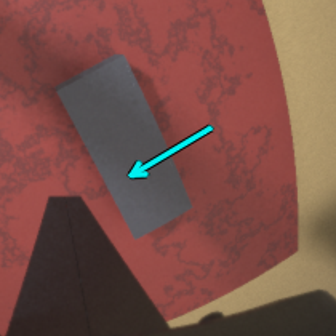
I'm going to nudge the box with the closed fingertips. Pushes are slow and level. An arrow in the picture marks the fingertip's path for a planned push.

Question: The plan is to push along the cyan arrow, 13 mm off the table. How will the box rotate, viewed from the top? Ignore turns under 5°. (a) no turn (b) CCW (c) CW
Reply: c
